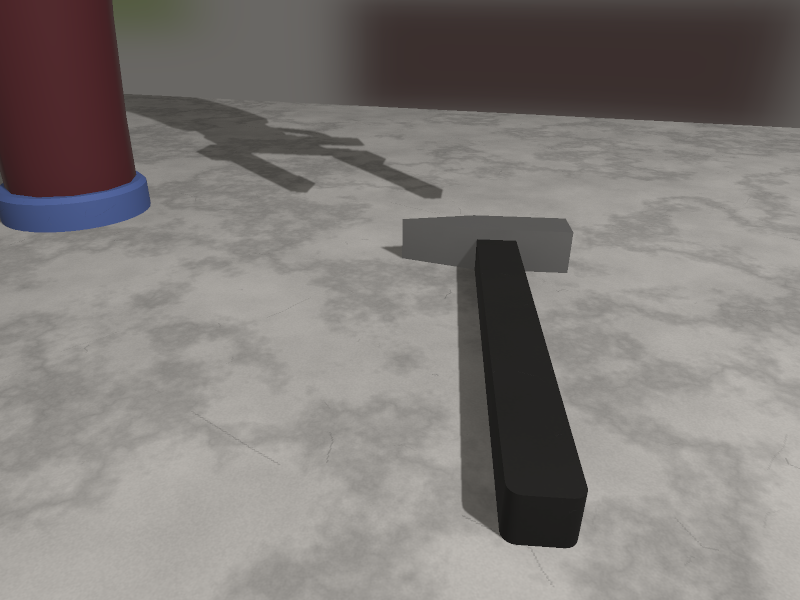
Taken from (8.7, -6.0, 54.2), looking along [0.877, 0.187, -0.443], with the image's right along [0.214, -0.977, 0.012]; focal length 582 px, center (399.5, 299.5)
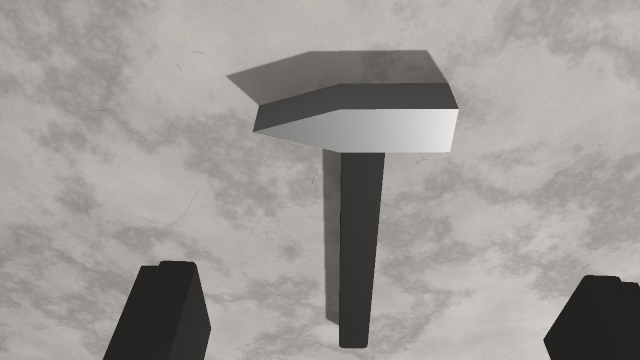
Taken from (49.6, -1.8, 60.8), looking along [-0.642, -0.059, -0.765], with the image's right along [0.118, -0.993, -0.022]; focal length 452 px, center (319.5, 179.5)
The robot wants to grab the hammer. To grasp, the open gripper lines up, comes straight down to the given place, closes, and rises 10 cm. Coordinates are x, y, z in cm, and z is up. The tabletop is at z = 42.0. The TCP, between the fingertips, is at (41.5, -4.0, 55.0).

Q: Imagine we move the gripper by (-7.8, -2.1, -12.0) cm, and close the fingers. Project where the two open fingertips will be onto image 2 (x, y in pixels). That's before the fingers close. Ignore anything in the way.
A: (299, 198) and (444, 203)

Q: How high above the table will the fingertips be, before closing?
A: 1.0 cm

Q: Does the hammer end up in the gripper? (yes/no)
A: yes

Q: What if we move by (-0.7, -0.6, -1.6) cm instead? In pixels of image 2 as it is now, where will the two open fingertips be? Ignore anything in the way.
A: (243, 263) and (546, 273)

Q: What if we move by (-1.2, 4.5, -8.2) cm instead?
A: (132, 117) and (342, 124)

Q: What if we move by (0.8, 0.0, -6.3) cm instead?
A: (247, 111) and (494, 120)
